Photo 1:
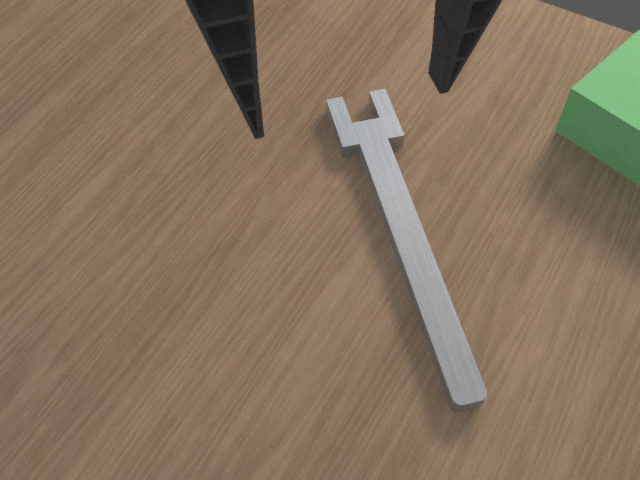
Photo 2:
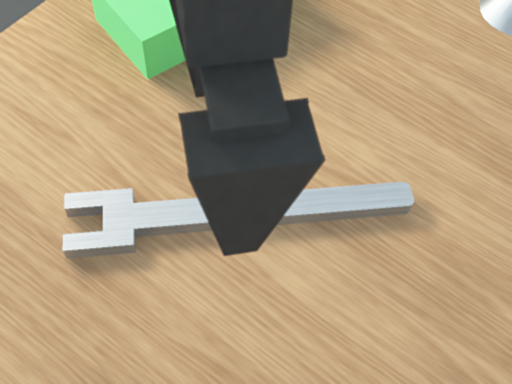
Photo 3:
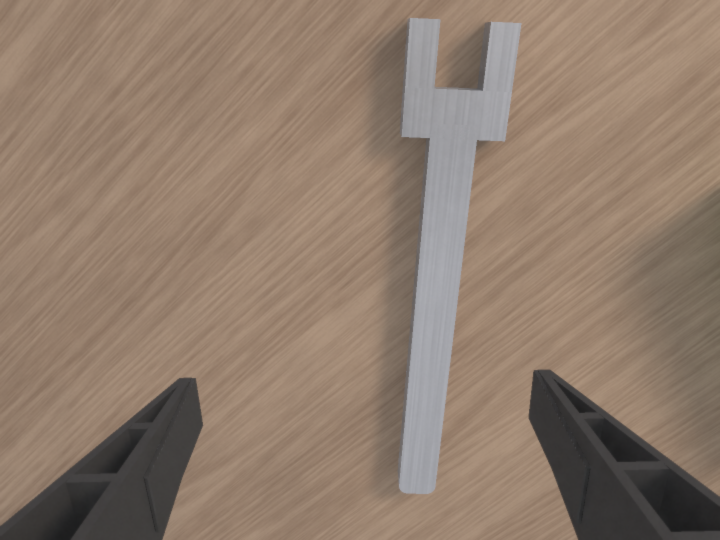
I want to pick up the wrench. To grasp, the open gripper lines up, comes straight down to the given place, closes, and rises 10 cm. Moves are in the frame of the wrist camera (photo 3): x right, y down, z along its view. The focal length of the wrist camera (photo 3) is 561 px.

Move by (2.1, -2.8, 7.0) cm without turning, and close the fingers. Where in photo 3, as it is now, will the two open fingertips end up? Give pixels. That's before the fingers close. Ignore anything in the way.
(314, 275) and (528, 270)

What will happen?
The fingers miss it, and close on air.
